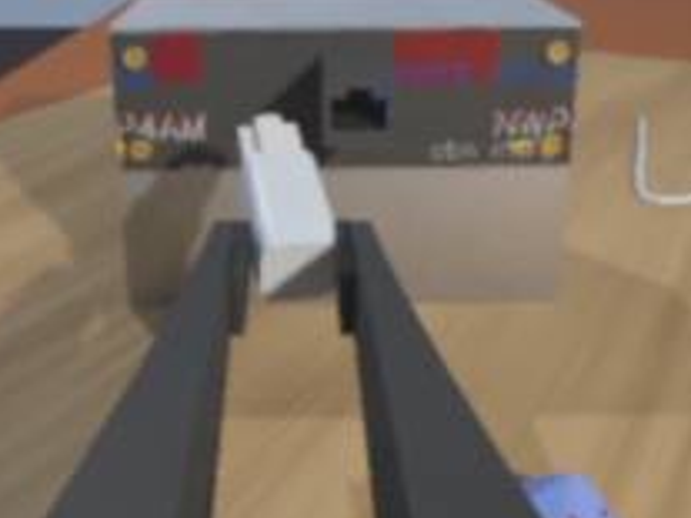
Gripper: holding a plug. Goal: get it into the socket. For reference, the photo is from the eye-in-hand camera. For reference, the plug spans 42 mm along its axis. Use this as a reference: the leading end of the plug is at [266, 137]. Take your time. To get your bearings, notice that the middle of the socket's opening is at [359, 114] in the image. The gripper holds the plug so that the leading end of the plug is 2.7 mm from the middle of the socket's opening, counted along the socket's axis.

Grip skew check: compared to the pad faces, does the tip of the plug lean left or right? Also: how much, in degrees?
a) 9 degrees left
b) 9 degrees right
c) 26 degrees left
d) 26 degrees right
a
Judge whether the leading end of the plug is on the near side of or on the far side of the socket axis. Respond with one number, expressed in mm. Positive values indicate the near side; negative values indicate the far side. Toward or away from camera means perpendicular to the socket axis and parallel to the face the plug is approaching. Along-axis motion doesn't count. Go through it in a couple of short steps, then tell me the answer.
Tip at [266, 137], socket at [359, 114]
Gap along the axis ≈ 2.7 mm
Pushed straight in, it lands at [267, 133]
Its miss has a component of 11.8 px to the far side
Scale that way ≈ 4.54 px/mm
Offset = 11.8 / 4.54 = 2.6 mm
Answer: -2.6
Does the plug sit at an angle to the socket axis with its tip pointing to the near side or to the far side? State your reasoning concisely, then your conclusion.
If it were straight, the plug would be seen about 19° from end-on
It's seen about 33° from end-on
Its tail end leans 33 - 19 = 14° to the far side, so its tip points to the near side
Answer: near side
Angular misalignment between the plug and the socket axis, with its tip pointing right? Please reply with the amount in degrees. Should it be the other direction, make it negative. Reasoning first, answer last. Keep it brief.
Tip at [266, 137]
30 mm back along its center line: [288, 227]
If it were straight, that would be at [262, 192]
The difference has a component of 22.2 px right
At about 5.66 px/mm, that's 22.2 / 5.66 = 3.9 mm
Its tail end leans asin(3.9 / 30) = 7° that way, so its tip points left
Answer: -7
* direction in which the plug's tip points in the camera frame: [-0.15, -0.49, 0.86]
